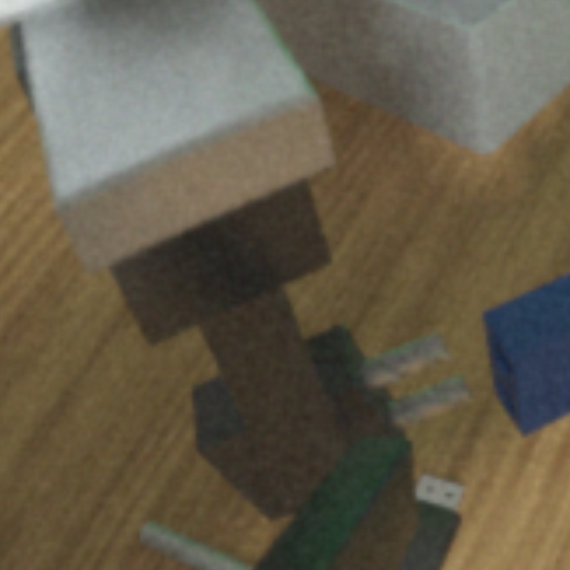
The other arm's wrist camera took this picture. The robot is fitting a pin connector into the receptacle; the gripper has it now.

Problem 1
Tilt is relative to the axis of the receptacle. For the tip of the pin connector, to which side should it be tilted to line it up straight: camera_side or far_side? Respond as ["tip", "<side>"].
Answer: ["tip", "far_side"]
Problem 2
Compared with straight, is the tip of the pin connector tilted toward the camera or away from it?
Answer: The tip is tilted 16.5° toward the camera.
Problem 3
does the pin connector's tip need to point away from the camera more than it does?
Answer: yes
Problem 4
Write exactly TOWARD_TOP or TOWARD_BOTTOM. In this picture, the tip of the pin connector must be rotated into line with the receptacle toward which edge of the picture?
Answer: TOWARD_TOP
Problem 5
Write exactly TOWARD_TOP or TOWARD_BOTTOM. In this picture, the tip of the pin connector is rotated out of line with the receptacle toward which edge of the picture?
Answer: TOWARD_BOTTOM
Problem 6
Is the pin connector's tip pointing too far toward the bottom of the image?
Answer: Yes
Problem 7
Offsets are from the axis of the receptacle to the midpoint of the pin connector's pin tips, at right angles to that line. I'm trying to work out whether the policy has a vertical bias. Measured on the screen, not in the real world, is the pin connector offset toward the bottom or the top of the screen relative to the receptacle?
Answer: Top
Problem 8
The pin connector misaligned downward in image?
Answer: No
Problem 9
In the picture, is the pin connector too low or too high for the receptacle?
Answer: It's too high in the picture.
